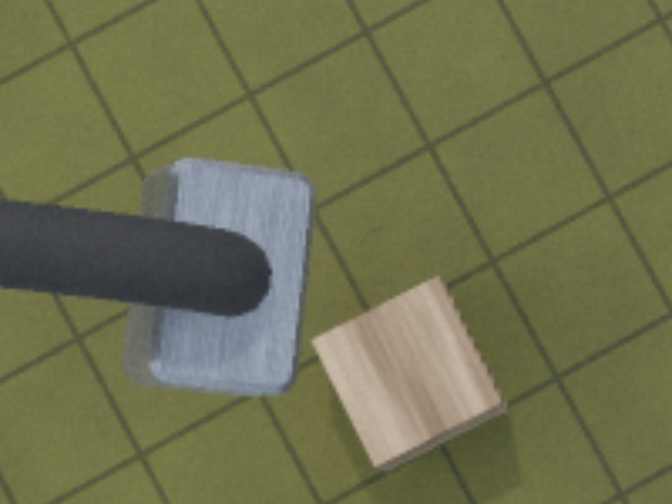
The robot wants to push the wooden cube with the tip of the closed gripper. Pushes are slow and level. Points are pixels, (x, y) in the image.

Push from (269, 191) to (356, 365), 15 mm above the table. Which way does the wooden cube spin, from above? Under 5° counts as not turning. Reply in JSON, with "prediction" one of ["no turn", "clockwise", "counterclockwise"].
{"prediction": "counterclockwise"}
